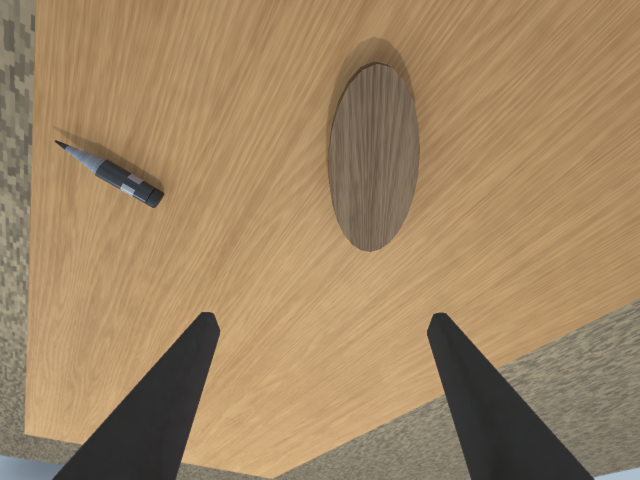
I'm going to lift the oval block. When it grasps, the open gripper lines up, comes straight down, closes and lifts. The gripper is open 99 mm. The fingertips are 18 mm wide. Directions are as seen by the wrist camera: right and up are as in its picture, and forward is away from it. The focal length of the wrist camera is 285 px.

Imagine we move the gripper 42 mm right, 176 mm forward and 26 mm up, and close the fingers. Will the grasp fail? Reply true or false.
true
